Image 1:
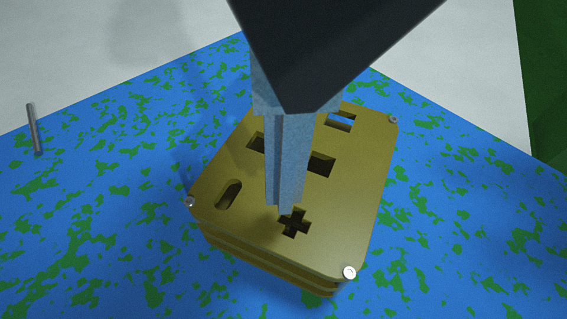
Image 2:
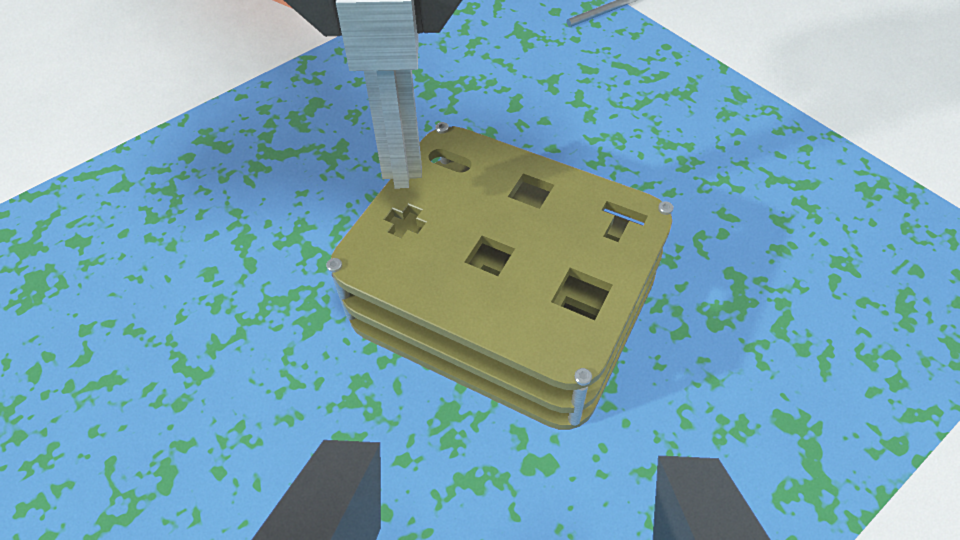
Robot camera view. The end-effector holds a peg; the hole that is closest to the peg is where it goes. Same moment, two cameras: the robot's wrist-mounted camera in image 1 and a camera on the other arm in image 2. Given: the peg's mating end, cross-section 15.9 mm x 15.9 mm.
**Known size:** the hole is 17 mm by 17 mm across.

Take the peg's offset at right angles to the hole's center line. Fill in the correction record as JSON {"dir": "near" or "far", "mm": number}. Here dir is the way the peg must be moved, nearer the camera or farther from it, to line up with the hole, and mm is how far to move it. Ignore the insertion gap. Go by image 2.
{"dir": "near", "mm": 5.7}
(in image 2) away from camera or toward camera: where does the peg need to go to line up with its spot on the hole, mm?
toward camera, 5.7 mm
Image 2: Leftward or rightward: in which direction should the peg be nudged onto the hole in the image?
Leftward
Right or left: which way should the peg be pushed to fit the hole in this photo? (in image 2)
It should be pushed to the left.
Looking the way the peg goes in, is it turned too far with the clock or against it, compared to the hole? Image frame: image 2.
Against it
